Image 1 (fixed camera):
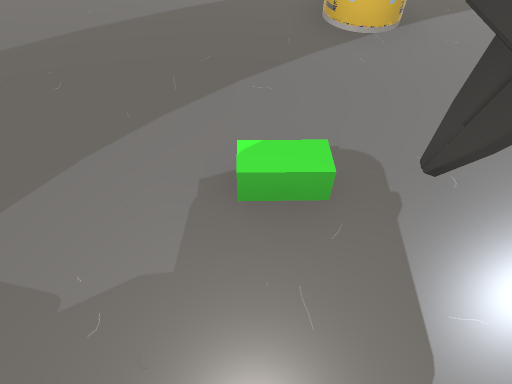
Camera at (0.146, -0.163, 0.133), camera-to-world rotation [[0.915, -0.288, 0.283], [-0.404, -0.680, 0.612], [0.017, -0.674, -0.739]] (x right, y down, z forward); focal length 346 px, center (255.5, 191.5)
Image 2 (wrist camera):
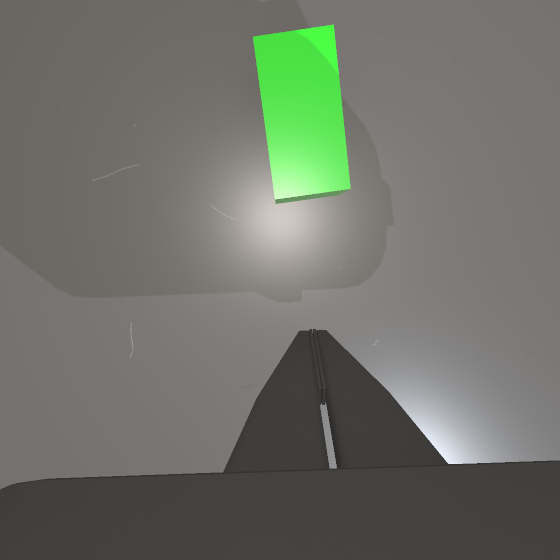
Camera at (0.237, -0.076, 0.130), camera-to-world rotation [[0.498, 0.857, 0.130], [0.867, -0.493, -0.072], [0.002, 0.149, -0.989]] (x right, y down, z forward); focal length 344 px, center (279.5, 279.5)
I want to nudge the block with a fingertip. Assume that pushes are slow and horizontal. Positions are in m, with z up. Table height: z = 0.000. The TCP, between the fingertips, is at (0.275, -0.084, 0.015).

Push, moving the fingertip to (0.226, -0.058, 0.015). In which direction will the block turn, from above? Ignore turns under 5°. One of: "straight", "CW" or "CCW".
straight

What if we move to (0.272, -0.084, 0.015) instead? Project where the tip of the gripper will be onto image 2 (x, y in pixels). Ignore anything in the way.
(307, 328)

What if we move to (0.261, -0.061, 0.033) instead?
(364, 275)
